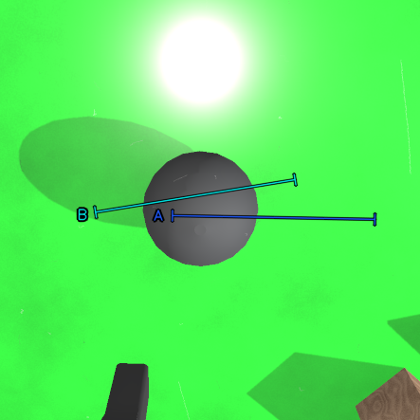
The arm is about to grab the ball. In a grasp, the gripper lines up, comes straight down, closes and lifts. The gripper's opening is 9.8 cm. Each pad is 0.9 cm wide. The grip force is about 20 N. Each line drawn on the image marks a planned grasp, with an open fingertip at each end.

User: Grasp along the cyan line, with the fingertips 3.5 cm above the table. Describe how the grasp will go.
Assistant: It's held firmly, and lifts cleanly.
